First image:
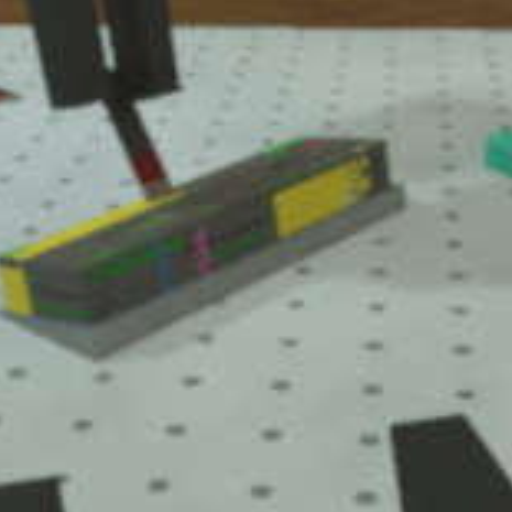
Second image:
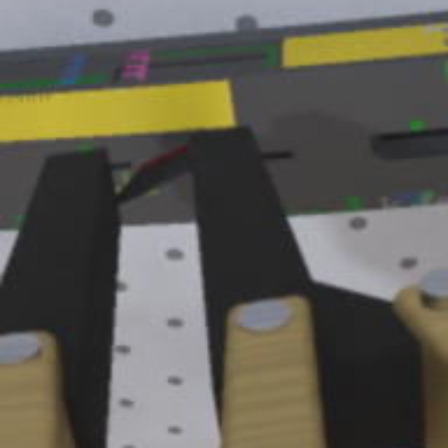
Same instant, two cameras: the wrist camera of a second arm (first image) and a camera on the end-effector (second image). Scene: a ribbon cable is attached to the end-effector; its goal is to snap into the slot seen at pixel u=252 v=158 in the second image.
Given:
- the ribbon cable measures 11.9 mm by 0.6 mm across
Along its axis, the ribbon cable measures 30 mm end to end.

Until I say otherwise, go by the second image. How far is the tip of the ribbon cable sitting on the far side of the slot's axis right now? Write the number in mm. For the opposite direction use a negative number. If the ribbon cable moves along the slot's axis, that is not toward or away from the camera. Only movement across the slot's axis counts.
-2
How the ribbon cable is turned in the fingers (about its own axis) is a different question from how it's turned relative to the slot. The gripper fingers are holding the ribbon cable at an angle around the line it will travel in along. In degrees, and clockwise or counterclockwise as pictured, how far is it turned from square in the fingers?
17 degrees, counterclockwise
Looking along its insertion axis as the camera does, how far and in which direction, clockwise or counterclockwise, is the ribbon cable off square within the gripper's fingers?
It's 17° counterclockwise off square in the fingers.
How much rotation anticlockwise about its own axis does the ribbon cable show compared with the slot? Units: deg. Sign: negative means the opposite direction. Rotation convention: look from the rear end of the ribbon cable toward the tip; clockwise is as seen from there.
20
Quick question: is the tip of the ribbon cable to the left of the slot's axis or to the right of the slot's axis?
left
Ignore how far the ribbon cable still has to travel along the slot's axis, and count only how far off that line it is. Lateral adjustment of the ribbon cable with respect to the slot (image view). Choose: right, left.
Right
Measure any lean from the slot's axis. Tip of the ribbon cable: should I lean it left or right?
Left.
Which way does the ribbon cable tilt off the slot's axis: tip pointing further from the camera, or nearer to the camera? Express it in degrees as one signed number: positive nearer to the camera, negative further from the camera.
-21
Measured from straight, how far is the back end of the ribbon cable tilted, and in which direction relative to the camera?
21°, toward the camera
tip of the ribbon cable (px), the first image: (162, 199)
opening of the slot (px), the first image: (211, 191)
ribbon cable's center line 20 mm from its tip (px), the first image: (123, 112)
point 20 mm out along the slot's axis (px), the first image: (195, 100)
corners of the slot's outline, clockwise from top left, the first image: (188, 200), (229, 183), (233, 183), (192, 200)
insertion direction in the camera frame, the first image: [0.17, 0.95, 0.27]
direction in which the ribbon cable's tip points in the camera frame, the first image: [0.41, 0.91, -0.02]
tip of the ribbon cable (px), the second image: (182, 144)
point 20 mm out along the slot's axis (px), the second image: (246, 238)
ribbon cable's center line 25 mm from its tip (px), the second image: (154, 181)
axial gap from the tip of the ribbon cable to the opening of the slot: 1 mm
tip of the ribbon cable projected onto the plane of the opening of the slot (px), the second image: (183, 140)
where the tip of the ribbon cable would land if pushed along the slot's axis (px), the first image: (163, 204)
